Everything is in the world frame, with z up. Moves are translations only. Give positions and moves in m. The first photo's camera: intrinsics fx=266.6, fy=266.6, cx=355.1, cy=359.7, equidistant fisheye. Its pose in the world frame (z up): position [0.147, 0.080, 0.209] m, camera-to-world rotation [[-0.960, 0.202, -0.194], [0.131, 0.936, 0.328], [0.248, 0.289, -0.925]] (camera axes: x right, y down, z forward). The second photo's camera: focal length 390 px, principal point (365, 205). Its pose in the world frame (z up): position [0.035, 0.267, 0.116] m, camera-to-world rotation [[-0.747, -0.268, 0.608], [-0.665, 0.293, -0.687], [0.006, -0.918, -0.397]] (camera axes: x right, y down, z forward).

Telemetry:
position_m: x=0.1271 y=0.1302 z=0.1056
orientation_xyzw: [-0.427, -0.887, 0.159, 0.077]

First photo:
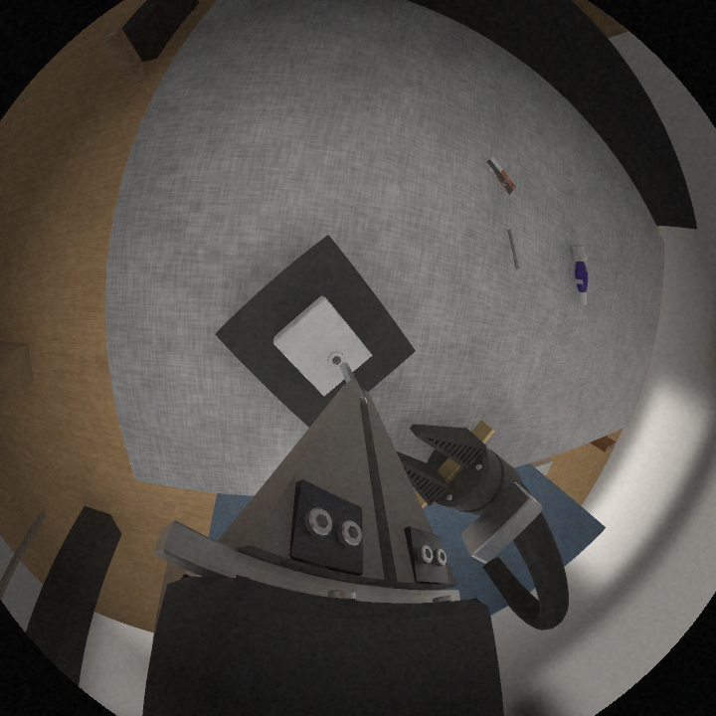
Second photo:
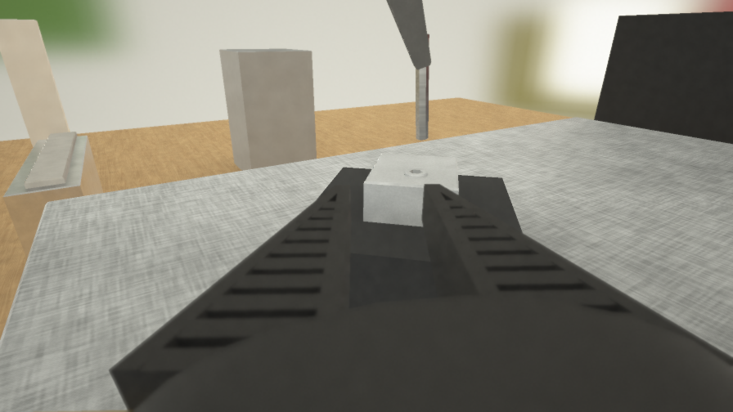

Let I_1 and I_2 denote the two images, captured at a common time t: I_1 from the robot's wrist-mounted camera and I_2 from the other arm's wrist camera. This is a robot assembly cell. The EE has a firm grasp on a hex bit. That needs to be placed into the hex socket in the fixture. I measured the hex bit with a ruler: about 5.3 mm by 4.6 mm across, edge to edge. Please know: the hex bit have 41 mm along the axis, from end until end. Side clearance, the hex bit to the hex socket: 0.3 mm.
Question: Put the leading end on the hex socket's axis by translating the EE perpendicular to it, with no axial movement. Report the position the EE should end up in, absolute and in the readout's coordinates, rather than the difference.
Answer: x=0.1286 y=0.1311 z=0.1056
